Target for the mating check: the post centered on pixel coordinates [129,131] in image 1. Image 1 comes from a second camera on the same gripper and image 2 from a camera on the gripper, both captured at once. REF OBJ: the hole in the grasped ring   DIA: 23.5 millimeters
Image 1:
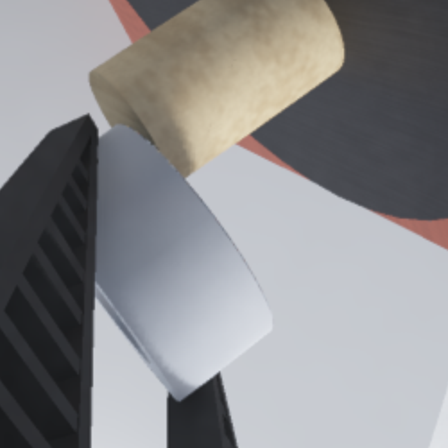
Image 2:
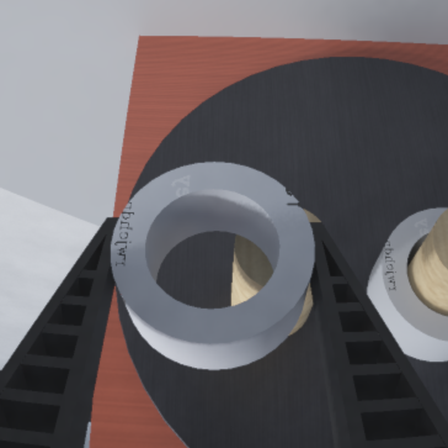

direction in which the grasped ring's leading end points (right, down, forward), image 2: [0.02, 0.63, 0.78]
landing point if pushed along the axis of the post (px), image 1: (197, 224)
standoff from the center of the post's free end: 0.8 mm
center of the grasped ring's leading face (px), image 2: (215, 283)
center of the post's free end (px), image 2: (283, 245)
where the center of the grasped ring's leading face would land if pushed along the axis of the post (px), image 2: (215, 284)
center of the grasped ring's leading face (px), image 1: (192, 228)
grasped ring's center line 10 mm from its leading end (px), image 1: (135, 271)
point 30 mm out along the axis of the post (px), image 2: (300, 164)
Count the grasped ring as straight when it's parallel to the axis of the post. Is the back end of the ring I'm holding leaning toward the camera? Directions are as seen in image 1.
No.
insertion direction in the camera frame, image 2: [-0.02, 0.62, 0.78]
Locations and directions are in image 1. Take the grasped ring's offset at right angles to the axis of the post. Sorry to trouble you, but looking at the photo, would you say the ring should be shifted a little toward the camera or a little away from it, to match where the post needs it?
away
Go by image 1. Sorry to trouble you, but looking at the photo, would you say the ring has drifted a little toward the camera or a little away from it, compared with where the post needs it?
toward
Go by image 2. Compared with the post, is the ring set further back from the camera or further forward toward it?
Further forward
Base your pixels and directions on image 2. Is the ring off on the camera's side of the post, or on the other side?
the camera's side
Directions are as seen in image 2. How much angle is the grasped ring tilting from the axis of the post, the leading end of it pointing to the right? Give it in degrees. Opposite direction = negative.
2
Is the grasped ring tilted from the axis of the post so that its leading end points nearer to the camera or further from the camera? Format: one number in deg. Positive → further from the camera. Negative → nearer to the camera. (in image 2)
-1
